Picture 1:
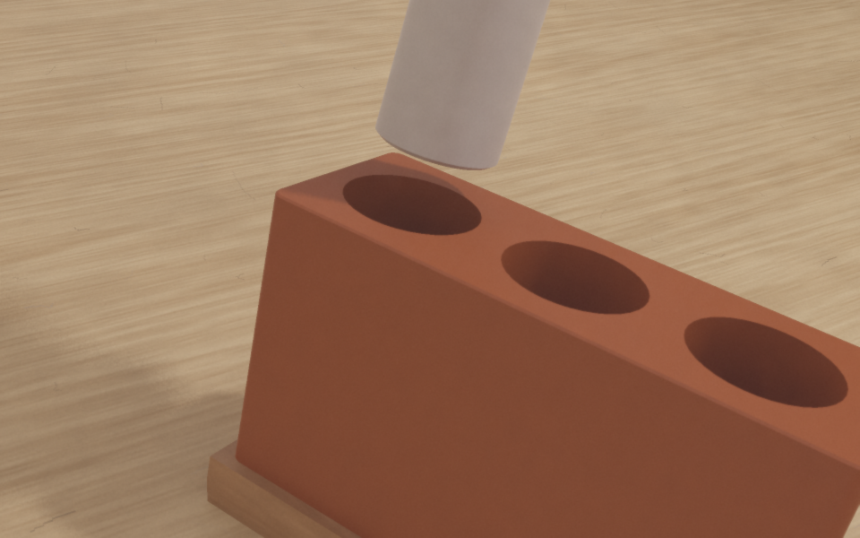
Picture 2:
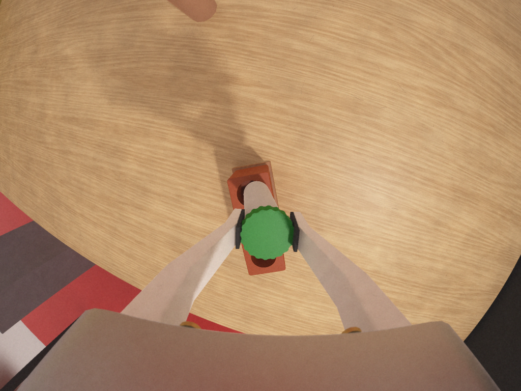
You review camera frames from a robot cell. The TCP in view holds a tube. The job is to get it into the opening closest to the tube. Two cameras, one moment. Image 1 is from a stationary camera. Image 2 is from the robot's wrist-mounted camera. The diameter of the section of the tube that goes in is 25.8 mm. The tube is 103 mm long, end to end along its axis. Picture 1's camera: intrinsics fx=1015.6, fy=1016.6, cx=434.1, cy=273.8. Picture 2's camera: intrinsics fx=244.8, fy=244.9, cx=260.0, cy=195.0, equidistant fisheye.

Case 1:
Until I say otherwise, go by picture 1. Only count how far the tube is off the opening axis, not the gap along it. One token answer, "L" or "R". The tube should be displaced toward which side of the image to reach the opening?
L

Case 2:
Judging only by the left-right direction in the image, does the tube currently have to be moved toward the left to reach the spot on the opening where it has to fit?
Yes

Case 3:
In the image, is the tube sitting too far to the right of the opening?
Yes

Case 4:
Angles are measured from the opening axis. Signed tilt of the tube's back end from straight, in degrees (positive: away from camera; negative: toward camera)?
+4°

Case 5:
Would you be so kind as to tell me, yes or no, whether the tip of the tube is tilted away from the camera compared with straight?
No

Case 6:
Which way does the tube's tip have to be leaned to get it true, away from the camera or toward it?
Away

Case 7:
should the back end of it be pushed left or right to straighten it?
left

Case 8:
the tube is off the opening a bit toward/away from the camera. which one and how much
away, 7 mm

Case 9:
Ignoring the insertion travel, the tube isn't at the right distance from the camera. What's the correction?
Bring it closer to the camera.

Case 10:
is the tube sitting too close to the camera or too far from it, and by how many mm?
too far from the camera, 7 mm
